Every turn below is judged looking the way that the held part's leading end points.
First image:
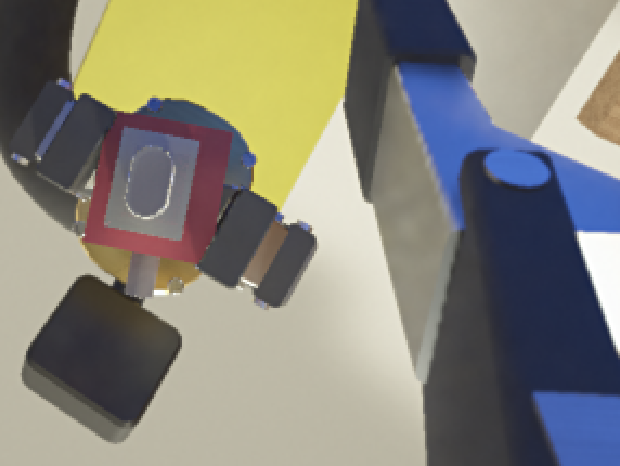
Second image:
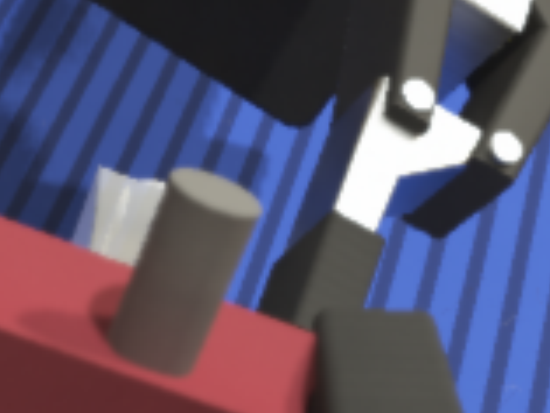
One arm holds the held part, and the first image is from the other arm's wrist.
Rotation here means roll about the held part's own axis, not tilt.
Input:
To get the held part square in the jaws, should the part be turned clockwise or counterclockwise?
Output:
Counterclockwise
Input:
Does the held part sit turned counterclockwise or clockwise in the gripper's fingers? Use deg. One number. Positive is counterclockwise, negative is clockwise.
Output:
-20
